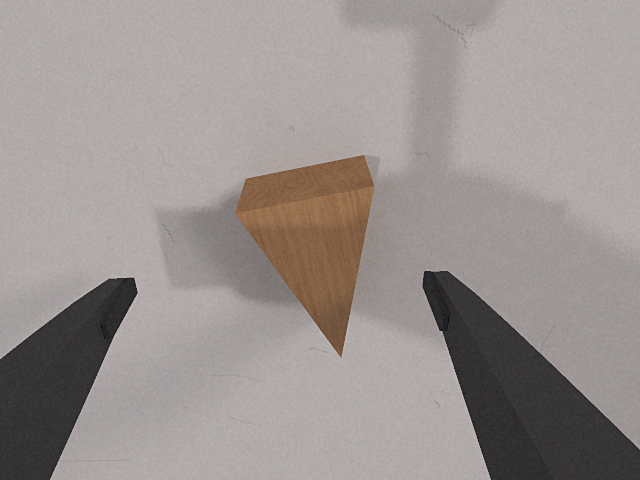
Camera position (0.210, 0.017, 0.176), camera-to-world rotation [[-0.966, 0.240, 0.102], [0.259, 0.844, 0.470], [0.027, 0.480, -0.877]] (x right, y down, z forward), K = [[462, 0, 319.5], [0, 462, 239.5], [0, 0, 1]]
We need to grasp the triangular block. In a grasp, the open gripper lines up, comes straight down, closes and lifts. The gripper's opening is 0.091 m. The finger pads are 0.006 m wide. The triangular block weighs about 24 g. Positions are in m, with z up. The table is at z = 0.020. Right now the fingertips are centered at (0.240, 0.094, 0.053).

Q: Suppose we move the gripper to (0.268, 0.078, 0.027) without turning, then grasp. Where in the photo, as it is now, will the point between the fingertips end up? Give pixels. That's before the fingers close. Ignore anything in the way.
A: (197, 224)

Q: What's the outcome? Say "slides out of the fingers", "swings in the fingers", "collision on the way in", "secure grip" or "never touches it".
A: collision on the way in

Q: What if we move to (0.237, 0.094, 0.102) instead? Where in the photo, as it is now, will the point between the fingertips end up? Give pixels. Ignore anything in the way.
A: (280, 402)

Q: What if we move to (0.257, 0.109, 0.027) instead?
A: (253, 286)
